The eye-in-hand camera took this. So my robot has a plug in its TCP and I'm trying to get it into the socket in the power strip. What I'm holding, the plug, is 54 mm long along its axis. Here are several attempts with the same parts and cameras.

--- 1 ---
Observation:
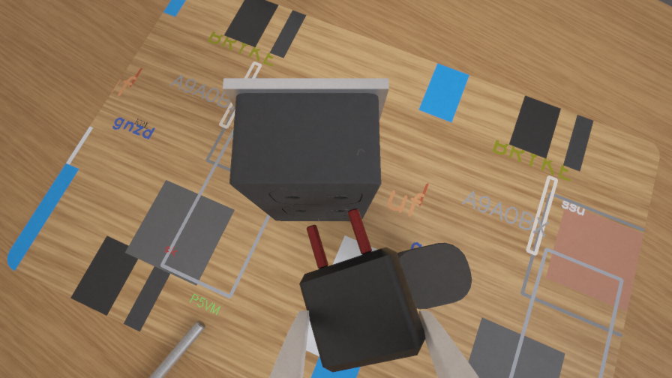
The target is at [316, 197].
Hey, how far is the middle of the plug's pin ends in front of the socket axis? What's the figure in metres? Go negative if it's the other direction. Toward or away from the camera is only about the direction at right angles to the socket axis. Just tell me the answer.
-0.0001

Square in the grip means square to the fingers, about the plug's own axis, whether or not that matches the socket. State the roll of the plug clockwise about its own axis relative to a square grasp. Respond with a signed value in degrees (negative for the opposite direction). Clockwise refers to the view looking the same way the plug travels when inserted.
-25

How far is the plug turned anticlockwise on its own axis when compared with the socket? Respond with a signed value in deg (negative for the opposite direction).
25

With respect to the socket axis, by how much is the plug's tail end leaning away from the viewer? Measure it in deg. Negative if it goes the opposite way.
-1

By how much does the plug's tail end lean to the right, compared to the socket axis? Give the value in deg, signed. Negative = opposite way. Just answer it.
18

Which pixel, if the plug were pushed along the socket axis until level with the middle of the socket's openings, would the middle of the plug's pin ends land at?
[331, 198]

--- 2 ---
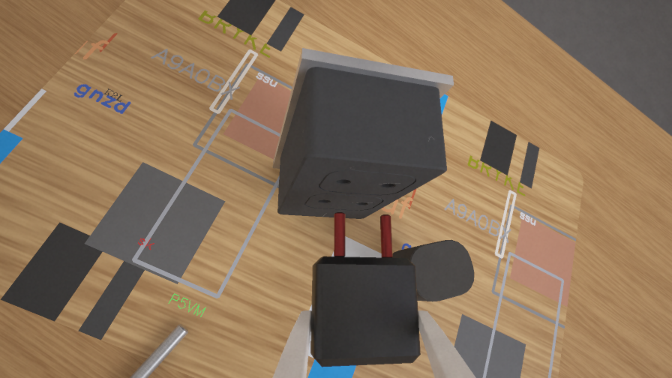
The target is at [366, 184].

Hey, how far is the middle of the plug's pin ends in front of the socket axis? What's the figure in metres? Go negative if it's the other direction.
-0.0039

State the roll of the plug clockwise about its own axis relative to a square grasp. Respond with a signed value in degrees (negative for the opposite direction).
12

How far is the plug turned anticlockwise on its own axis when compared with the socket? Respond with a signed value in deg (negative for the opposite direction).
4

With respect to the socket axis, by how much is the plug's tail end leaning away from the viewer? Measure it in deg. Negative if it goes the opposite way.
1

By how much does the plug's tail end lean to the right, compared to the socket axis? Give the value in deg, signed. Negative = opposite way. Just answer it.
0

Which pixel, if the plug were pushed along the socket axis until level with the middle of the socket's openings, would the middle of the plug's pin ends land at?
[362, 187]

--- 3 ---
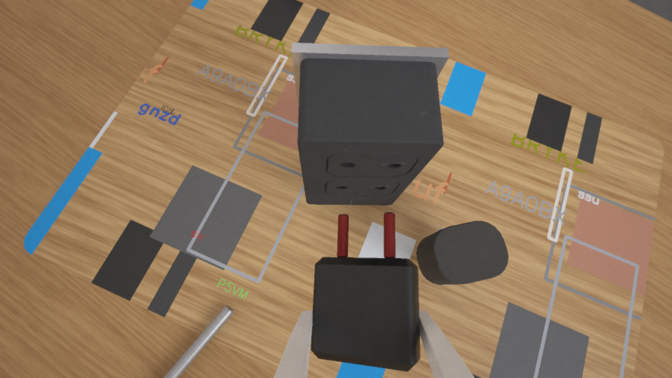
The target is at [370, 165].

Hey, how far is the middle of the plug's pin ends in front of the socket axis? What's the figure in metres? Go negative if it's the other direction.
-0.0013

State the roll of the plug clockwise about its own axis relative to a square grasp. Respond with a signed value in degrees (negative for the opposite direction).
-23

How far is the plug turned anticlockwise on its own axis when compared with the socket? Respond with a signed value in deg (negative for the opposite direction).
26

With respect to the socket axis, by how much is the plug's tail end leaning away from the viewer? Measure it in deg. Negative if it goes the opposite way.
2

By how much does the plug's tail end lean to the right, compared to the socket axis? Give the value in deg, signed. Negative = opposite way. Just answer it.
-2

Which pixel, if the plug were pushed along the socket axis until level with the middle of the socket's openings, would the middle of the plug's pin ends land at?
[364, 167]

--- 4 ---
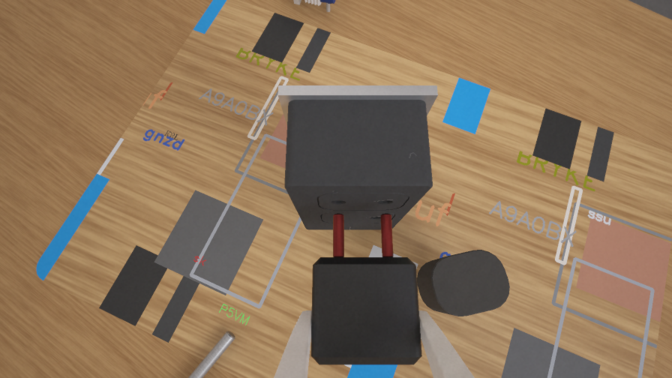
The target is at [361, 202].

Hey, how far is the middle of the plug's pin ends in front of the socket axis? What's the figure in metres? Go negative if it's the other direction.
0.0000

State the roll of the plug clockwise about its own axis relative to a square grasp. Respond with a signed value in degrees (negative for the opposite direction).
0

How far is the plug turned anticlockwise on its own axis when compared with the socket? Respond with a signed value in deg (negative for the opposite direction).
0

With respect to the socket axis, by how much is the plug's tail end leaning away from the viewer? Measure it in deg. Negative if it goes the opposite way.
0

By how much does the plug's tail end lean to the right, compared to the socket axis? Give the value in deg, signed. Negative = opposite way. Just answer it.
0

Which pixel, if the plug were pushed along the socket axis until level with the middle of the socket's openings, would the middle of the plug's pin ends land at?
[361, 202]

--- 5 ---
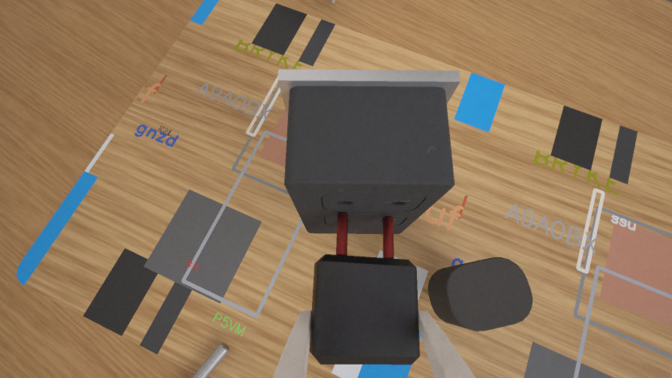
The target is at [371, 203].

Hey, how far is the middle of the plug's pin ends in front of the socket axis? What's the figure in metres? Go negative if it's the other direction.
-0.0155

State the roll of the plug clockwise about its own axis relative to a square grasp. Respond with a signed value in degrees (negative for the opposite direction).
12

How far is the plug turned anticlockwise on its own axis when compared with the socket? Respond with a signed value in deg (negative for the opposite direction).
-12

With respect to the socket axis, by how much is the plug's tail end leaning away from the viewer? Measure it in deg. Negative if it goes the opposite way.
-2

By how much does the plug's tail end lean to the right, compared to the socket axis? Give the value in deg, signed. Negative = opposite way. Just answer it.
-2

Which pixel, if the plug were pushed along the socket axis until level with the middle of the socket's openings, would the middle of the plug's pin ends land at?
[365, 213]

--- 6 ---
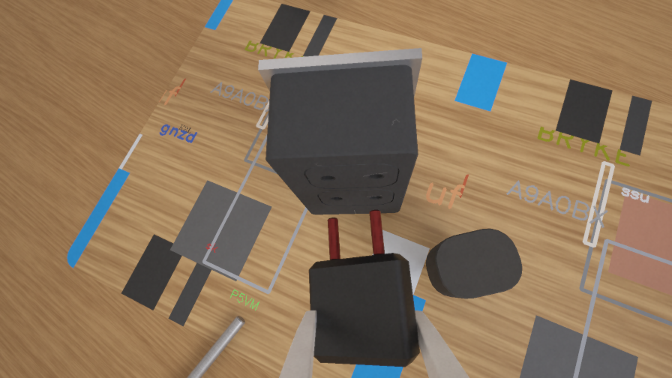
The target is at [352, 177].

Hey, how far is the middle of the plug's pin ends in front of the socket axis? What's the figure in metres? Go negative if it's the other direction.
-0.0071

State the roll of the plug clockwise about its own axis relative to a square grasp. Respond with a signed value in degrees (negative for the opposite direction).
-30

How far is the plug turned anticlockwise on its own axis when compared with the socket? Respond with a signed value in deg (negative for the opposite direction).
23

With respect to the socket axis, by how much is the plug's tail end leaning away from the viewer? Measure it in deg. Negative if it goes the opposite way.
0

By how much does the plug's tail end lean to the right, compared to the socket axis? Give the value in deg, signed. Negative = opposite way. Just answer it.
4

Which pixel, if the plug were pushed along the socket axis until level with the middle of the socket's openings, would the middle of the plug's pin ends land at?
[352, 183]

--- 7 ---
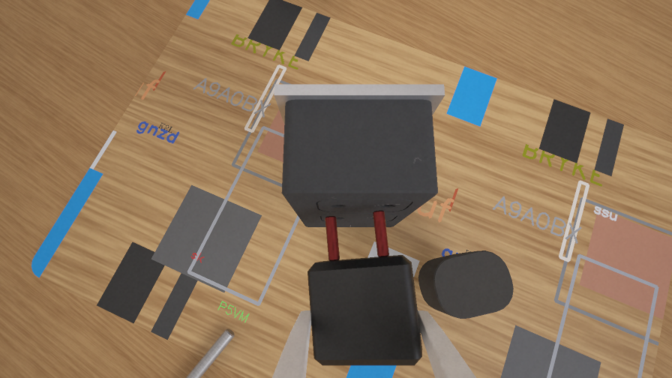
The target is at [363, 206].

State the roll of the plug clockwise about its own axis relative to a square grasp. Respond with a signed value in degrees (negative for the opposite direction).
-15

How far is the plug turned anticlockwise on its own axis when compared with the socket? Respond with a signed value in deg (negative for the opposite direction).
15

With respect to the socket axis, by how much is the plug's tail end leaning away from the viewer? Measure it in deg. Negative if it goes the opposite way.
4

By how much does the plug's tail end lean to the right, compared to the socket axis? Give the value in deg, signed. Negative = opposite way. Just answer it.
5

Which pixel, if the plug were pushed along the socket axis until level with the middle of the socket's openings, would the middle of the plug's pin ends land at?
[353, 206]
